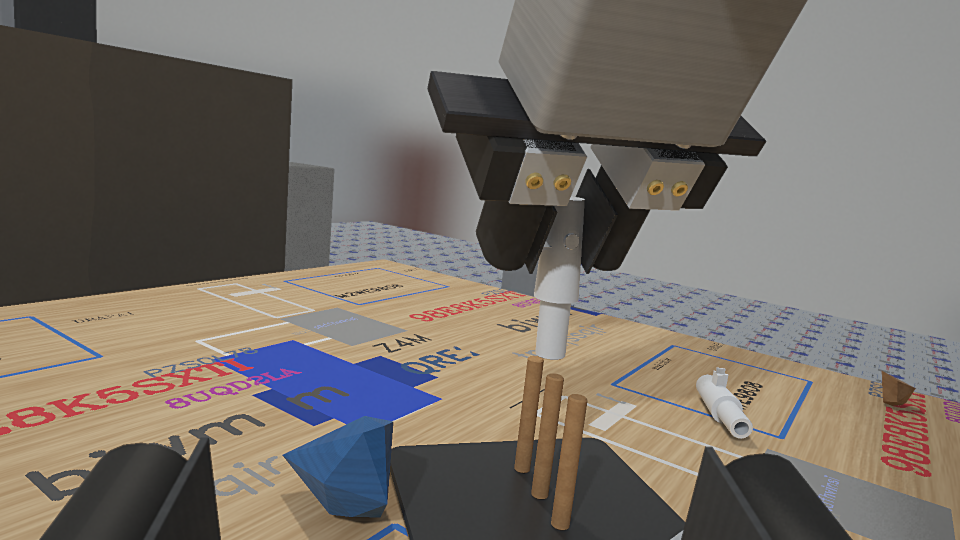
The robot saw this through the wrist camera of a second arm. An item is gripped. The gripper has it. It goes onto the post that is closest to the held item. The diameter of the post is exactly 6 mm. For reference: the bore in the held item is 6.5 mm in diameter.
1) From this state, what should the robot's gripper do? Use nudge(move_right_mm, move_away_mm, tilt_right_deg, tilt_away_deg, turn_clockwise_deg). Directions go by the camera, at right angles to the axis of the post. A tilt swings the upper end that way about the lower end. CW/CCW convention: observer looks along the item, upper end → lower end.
nudge(2.6, -1.9, 1, 2, 0)
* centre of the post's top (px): x=555, y=376
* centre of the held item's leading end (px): x=550, y=354
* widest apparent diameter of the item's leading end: 30 px
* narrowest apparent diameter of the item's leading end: 11 px
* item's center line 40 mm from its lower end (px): x=562, y=238
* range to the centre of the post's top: 21.0 cm
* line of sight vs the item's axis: 70°
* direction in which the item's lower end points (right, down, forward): [-0.07, 0.97, 0.22]
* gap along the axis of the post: 7 mm
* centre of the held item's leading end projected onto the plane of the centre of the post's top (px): x=547, y=372
